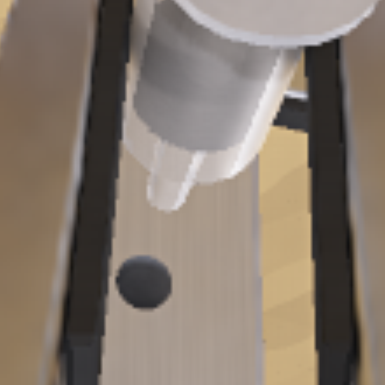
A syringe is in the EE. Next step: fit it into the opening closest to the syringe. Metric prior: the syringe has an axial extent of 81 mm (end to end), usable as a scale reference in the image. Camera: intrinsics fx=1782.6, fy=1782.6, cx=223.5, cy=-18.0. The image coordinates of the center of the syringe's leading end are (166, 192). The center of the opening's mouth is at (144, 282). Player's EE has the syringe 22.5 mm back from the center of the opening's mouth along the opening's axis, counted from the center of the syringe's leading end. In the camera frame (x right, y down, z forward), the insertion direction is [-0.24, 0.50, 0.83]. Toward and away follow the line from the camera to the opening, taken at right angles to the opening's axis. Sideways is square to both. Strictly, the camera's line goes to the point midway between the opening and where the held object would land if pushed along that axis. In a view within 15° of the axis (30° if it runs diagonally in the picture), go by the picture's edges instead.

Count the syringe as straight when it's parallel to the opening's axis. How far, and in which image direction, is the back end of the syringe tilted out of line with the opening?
4° to the left
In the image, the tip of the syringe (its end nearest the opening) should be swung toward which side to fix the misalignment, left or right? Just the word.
left
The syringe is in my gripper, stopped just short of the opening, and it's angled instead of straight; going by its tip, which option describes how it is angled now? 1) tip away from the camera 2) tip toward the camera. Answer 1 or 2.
1
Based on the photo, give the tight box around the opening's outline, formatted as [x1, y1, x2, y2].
[116, 255, 172, 309]
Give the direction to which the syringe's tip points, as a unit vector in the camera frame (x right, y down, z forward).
[-0.13, 0.43, 0.90]
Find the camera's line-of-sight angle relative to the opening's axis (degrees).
24
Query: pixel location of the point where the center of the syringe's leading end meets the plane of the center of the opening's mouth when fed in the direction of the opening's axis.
(119, 278)
